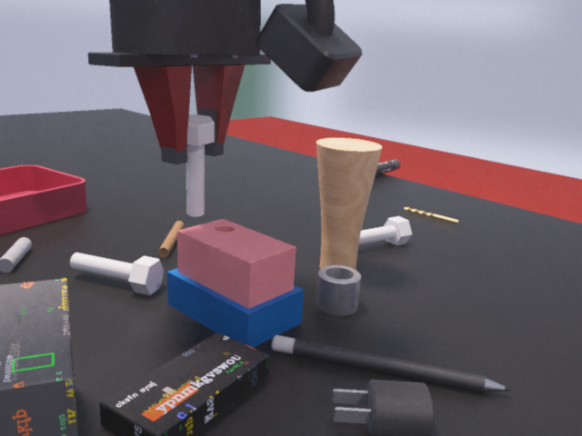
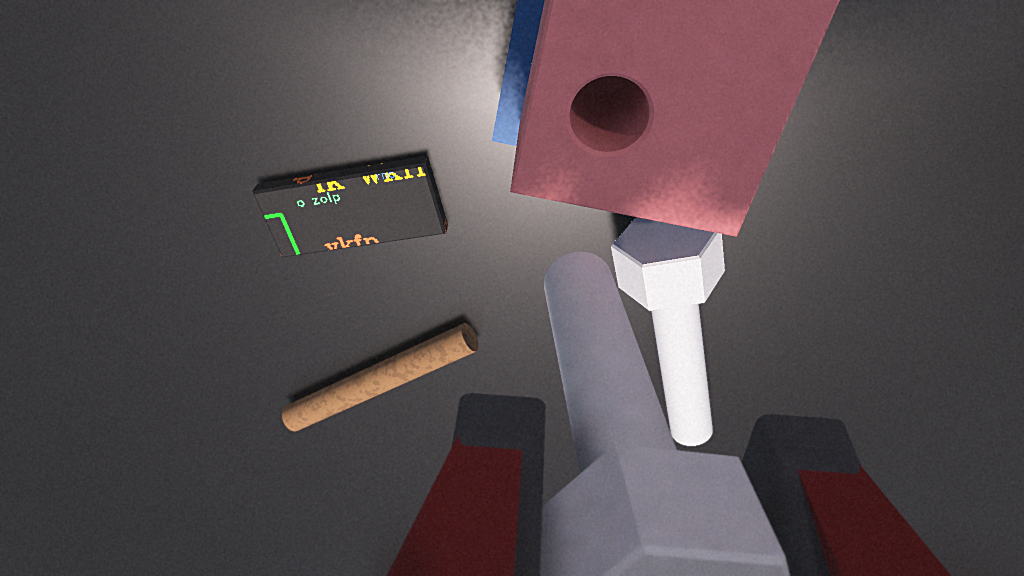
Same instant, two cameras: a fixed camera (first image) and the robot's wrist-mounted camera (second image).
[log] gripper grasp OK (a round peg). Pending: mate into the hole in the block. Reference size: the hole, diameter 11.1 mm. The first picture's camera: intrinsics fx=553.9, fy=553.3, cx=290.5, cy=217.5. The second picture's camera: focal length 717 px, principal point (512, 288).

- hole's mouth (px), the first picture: (225, 228)
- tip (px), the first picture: (195, 212)
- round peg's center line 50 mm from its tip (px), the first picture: (195, 136)
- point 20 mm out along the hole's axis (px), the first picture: (225, 196)
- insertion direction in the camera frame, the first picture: [-0.06, 0.95, 0.32]
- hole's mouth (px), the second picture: (609, 116)
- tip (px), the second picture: (577, 282)
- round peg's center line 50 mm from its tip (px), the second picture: (649, 539)
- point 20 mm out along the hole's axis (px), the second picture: (618, 182)
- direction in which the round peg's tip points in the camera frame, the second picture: [-0.06, -0.50, 0.86]
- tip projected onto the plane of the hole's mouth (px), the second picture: (577, 270)
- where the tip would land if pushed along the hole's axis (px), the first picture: (195, 218)

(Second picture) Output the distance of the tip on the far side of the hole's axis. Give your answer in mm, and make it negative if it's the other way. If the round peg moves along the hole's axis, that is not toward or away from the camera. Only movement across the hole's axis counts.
25.2

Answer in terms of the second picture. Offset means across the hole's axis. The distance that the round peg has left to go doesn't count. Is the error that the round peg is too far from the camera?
Yes

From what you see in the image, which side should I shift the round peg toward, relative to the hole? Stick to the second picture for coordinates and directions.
The right

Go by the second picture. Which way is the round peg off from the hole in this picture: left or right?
left

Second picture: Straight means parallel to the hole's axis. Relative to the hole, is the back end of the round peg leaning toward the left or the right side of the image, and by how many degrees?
Toward the right side, 7 degrees

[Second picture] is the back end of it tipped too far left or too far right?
right

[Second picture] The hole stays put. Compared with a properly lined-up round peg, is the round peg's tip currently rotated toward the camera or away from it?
The tip is rotated 4° away from the camera.

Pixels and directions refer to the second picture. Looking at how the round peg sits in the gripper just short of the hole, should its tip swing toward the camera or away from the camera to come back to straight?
Its tip should swing 4° toward the camera.
